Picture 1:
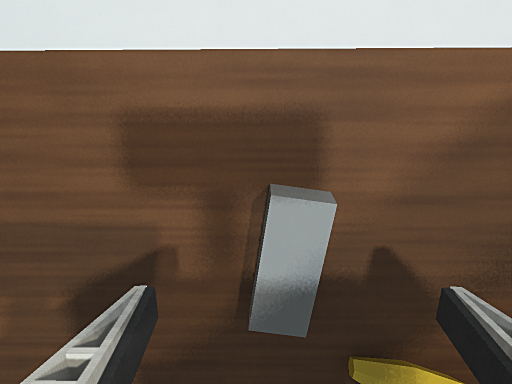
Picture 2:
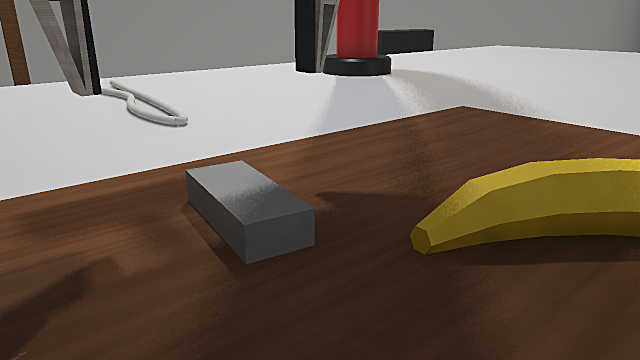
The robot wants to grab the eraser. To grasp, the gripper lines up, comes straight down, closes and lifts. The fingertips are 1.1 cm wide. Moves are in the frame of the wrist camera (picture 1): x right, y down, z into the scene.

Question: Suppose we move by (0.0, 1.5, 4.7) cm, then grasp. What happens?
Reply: It's held firmly, and lifts cleanly.

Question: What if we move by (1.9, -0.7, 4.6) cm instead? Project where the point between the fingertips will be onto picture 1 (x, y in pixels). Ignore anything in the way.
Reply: (330, 251)

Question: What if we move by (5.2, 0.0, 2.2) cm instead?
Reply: (443, 282)

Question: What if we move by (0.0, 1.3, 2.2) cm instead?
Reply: (290, 320)
